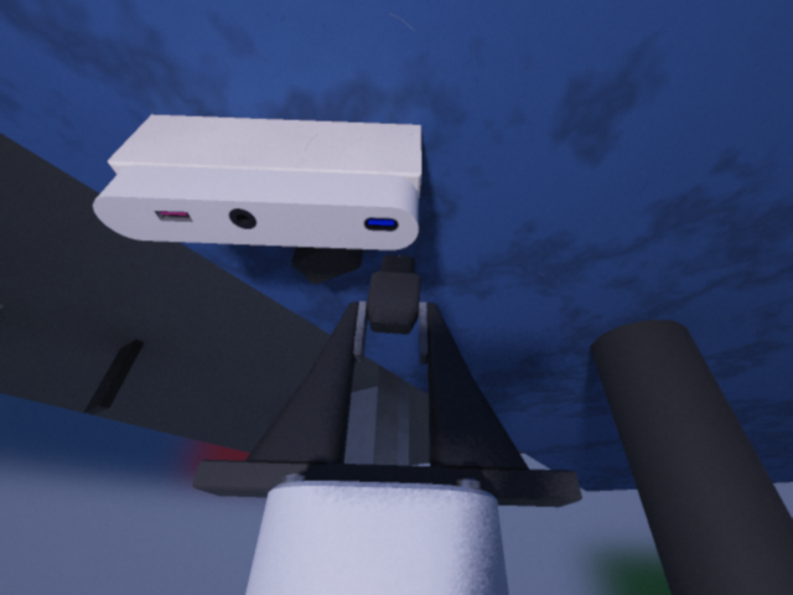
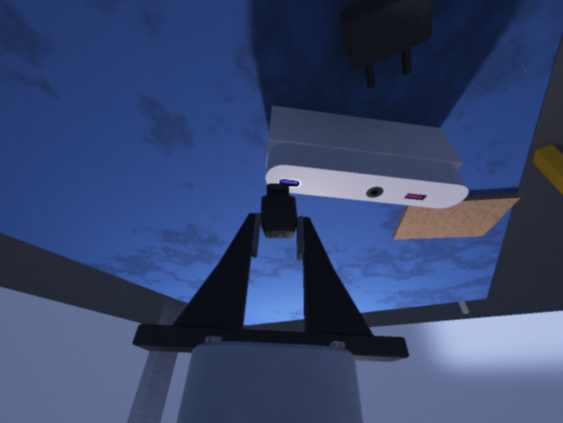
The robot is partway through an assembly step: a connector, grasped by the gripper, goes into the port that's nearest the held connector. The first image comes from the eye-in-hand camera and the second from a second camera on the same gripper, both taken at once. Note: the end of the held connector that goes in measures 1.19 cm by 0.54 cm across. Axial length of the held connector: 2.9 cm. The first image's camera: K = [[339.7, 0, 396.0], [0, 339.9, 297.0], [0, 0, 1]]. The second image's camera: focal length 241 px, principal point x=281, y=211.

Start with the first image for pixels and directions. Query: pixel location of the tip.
x=399, y=260

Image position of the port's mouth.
x=381, y=224

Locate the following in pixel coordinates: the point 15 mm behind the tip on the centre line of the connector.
x=395, y=292

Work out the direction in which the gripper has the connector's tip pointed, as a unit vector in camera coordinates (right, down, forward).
[0.10, -0.80, 0.59]

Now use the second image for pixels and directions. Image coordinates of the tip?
x=277, y=186

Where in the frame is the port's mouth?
x=289, y=183

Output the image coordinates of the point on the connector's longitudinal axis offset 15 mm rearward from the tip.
x=278, y=209

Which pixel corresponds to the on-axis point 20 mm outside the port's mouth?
x=289, y=210

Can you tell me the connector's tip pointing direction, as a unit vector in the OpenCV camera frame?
[-0.04, -0.79, 0.61]

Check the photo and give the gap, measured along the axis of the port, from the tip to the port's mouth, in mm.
10.8

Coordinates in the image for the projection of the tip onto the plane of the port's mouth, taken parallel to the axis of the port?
x=278, y=172

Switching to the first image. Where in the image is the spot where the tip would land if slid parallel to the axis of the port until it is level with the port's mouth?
x=399, y=239

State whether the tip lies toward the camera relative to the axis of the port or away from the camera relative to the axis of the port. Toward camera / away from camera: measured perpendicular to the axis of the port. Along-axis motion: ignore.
away

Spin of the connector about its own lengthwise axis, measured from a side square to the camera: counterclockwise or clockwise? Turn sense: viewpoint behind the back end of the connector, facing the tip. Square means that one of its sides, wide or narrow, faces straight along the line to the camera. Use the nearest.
counterclockwise

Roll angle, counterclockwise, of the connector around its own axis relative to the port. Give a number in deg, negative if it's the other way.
2.6

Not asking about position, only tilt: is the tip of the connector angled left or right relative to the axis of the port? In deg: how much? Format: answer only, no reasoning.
3.8° right

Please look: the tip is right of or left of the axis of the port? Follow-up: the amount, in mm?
7.4 mm right

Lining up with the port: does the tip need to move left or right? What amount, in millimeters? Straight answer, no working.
7.4 mm left
